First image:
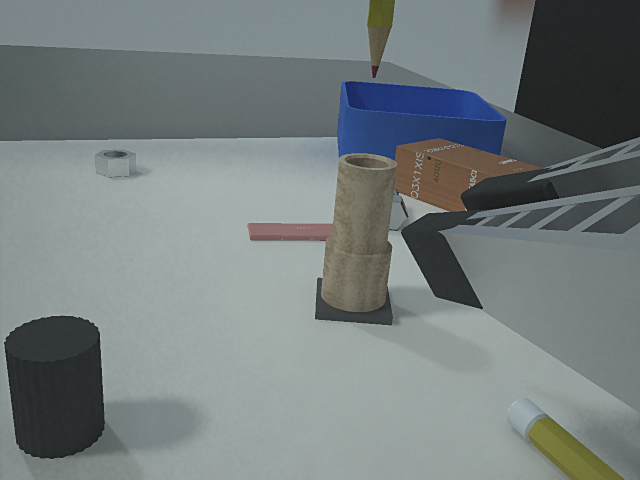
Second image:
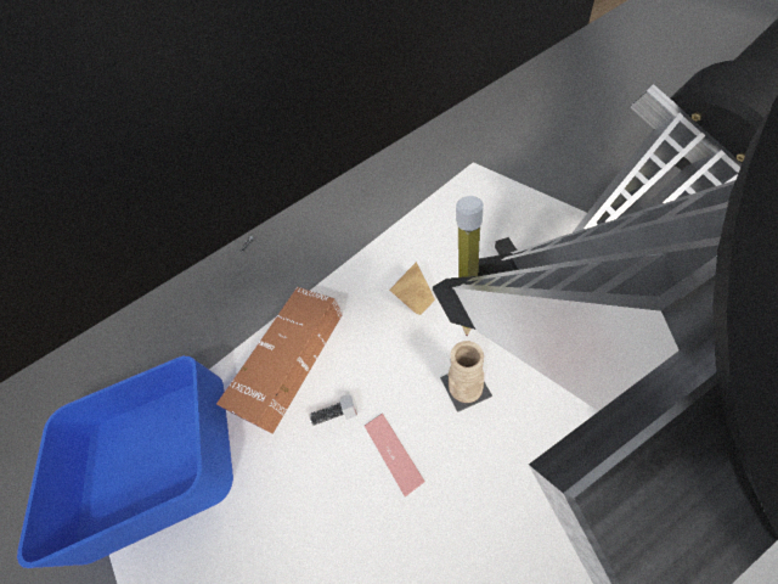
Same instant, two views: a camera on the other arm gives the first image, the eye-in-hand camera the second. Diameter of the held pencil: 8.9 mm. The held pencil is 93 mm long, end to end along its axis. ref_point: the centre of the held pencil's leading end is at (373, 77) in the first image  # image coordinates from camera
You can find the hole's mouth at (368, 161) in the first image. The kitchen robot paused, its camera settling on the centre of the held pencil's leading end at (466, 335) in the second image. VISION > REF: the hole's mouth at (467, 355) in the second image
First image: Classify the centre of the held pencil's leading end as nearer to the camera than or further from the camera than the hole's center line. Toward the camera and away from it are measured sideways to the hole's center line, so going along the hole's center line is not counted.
further

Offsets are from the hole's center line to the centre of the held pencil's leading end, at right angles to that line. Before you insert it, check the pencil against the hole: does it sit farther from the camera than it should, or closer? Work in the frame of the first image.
Farther
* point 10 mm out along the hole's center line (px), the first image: (371, 132)
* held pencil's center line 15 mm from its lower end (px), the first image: (379, 30)
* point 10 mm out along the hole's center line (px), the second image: (467, 348)
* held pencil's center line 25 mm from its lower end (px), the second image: (467, 311)
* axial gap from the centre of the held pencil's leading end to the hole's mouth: 2.8 cm
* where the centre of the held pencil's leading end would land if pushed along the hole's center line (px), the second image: (465, 357)
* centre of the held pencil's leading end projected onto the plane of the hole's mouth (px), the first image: (365, 160)

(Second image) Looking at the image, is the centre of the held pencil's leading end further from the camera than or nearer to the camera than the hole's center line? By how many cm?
nearer, 0.2 cm
